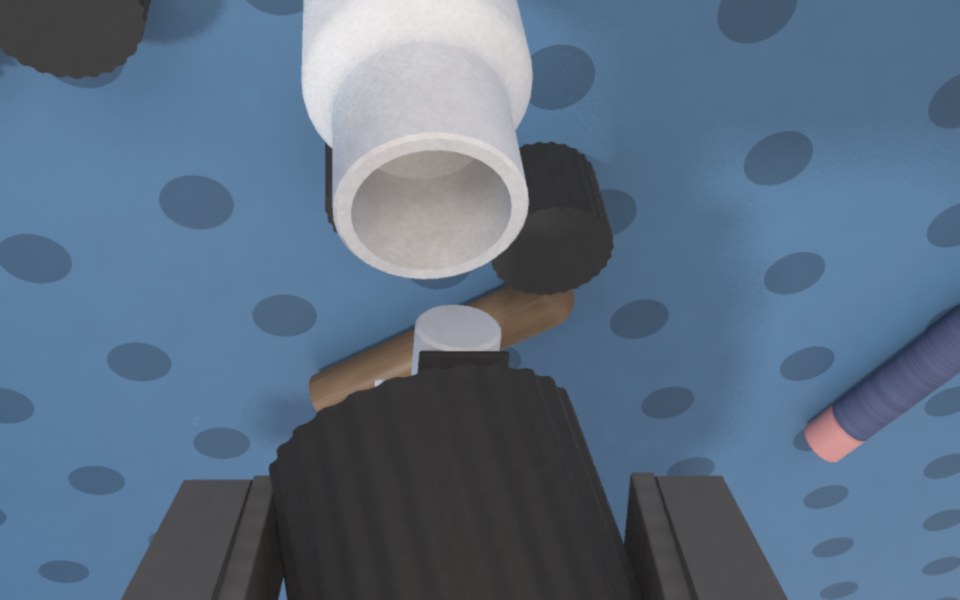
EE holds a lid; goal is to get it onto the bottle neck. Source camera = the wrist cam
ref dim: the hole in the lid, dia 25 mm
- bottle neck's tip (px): (431, 213)
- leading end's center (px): (424, 450)
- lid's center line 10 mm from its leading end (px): (449, 545)
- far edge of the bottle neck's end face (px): (437, 278)
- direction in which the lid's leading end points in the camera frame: [-0.26, -0.80, 0.55]
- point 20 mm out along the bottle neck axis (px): (445, 343)
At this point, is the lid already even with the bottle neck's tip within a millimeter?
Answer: no
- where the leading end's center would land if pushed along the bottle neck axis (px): (407, 231)
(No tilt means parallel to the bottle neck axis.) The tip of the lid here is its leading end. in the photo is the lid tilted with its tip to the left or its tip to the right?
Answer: left
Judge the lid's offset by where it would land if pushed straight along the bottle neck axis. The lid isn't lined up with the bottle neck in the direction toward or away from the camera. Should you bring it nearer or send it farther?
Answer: Nearer
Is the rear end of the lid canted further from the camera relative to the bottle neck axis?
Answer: yes
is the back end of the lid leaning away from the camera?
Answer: yes
